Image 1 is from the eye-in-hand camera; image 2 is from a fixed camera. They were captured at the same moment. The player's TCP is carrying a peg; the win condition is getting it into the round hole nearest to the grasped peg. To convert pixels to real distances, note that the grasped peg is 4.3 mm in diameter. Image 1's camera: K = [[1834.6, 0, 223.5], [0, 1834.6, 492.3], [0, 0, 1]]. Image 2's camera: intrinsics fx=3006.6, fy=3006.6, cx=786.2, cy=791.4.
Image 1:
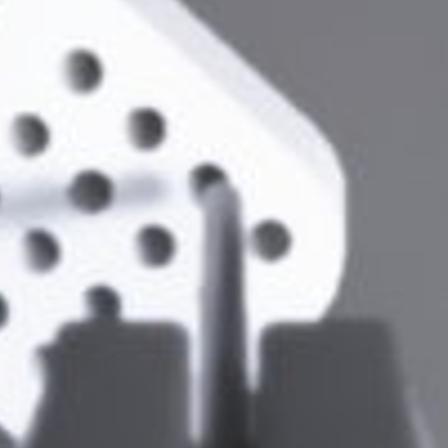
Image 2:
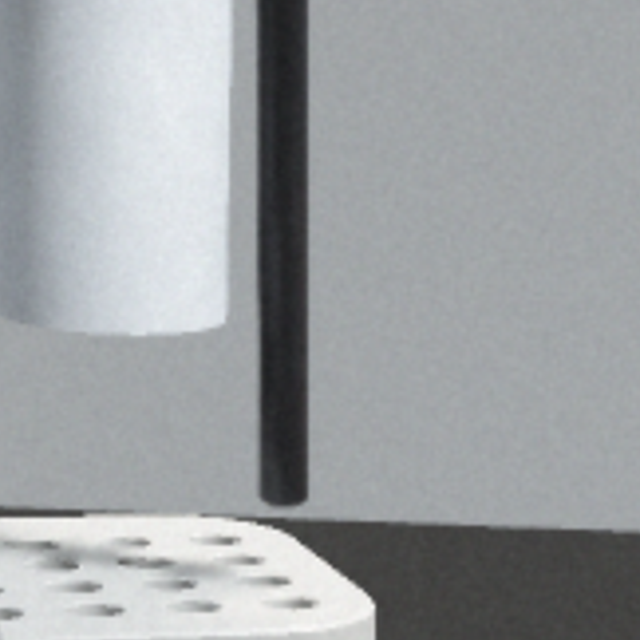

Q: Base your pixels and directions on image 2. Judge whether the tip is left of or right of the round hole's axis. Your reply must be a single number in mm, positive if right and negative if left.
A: 1.7

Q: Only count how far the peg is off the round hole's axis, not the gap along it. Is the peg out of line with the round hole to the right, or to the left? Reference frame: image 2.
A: right

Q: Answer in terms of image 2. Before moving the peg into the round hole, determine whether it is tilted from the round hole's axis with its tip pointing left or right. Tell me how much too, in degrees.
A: 1° right

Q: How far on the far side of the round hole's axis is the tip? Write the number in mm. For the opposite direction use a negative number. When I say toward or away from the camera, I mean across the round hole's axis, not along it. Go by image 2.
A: -1.4

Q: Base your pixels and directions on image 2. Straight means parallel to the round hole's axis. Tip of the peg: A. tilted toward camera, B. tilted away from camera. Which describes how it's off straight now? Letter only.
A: B

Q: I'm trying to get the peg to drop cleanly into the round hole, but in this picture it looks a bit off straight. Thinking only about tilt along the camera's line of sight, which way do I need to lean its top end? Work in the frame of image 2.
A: Away from the camera
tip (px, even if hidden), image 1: [223, 201]
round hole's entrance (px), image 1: [207, 185]
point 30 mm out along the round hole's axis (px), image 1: [180, 240]
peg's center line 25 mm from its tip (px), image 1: [223, 292]
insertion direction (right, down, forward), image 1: [0.07, -0.32, 0.95]
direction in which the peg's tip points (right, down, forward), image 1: [0.00, -0.46, 0.89]
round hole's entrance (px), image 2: [262, 580]
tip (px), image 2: [283, 501]
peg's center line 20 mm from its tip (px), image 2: [283, 282]
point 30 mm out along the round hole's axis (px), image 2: [269, 242]
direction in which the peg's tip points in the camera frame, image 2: [-0.07, 0.90, 0.44]
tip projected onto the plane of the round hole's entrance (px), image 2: [281, 584]
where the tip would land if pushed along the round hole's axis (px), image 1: [229, 188]

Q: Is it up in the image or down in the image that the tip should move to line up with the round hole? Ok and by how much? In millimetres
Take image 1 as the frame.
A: 0.3 mm up

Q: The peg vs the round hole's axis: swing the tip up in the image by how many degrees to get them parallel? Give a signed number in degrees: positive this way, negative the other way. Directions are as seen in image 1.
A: -9

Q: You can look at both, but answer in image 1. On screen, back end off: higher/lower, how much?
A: Lower, 9°
